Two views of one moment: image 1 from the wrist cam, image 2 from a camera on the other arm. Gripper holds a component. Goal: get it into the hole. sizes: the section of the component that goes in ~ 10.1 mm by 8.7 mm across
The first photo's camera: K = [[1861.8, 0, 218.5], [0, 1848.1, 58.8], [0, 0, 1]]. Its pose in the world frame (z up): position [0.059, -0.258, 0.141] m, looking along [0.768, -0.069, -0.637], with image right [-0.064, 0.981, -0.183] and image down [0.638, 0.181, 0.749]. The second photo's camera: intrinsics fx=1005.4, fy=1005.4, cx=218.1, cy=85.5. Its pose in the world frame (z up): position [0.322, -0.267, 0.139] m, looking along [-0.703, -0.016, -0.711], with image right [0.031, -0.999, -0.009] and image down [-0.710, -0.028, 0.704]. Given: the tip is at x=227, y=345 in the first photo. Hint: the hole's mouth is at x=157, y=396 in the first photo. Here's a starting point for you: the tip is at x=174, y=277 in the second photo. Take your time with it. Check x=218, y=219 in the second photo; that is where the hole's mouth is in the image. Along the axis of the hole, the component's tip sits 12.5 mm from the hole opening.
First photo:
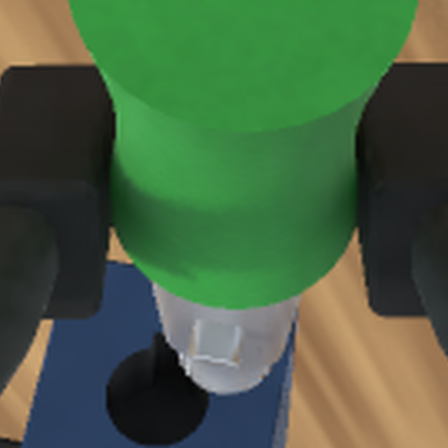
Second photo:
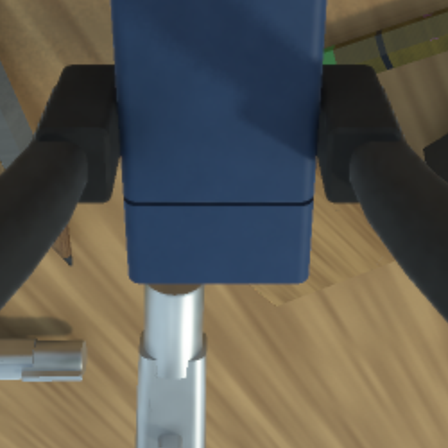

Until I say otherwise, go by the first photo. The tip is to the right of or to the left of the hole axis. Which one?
right
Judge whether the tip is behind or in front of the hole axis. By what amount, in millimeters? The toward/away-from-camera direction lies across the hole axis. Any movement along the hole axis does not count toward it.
behind, 0.1 mm
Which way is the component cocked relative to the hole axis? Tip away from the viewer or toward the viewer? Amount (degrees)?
away, 8°
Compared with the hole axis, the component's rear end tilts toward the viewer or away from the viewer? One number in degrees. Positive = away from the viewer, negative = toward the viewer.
-8
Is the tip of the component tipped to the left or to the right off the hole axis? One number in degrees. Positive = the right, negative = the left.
0
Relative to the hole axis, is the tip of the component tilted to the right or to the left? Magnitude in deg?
0°
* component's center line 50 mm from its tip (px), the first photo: x=233, y=184
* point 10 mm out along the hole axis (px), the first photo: x=153, y=361
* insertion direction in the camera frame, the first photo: [0.01, 0.48, 0.88]
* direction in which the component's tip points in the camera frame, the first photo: [0.00, 0.35, 0.94]
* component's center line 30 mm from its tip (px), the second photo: x=171, y=435
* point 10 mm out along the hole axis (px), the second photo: x=218, y=273
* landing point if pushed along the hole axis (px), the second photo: x=172, y=210
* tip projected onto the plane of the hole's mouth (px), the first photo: x=227, y=390
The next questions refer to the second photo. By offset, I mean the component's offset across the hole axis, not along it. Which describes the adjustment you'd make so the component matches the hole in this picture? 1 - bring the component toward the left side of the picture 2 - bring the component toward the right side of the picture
2
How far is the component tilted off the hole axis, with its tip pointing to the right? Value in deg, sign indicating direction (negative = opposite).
2
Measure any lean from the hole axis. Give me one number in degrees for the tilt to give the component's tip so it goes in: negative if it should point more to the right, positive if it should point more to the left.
+2°
